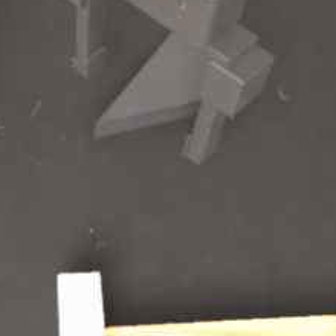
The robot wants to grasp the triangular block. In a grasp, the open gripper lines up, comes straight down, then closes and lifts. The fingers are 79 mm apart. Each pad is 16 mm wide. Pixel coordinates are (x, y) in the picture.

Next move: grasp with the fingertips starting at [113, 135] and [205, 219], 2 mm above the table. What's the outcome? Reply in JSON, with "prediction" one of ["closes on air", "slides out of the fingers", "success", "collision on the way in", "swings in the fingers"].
{"prediction": "collision on the way in"}
